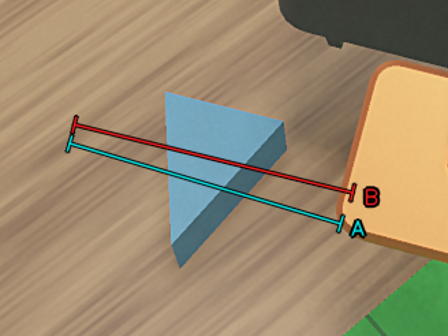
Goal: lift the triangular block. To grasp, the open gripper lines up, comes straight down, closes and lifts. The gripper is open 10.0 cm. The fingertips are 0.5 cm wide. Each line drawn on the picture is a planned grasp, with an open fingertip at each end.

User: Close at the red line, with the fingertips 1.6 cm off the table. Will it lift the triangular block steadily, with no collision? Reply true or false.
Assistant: true
